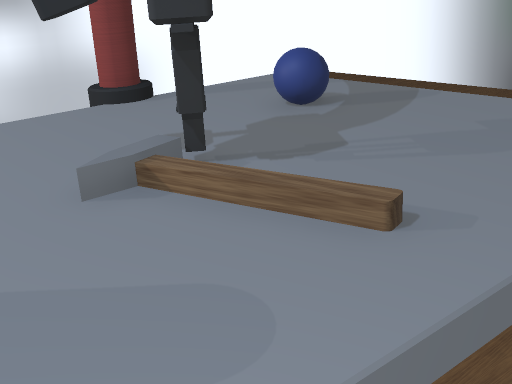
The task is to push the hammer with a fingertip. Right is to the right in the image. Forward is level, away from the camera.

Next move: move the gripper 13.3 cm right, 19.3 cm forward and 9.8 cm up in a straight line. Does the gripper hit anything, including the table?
No.
